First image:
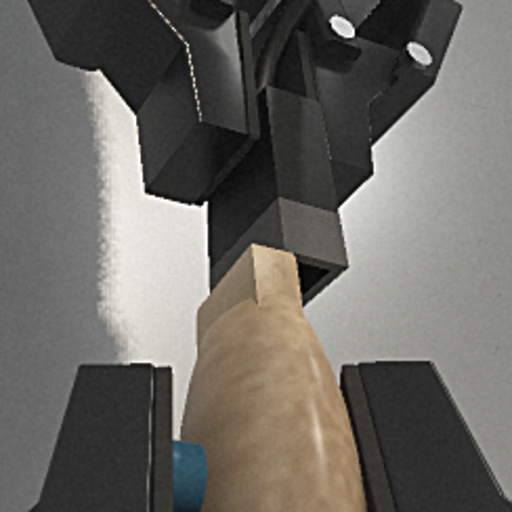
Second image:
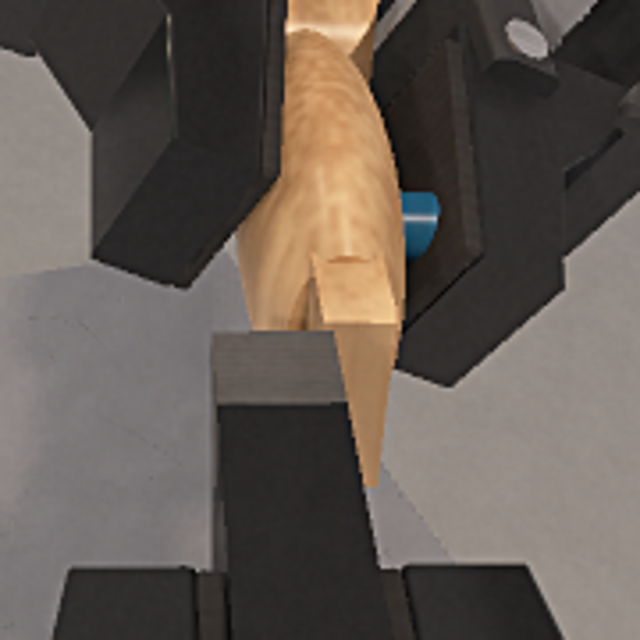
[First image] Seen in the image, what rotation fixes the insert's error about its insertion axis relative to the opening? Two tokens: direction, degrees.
clockwise 2

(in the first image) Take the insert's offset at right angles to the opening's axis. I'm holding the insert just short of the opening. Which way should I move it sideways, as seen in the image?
Right.

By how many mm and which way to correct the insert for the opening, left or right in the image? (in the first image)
3.9 mm right

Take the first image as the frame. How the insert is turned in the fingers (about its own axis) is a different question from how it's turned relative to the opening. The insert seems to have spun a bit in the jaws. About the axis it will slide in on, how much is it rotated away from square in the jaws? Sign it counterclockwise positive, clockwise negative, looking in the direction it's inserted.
-22°

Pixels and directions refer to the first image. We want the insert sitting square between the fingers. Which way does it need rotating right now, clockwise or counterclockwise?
It needs rotating counterclockwise, by 22°.

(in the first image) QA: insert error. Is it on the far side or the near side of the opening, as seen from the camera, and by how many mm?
Near side, 5.1 mm

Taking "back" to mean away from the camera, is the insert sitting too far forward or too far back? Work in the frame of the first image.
too far forward

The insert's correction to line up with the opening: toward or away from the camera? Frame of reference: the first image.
Away
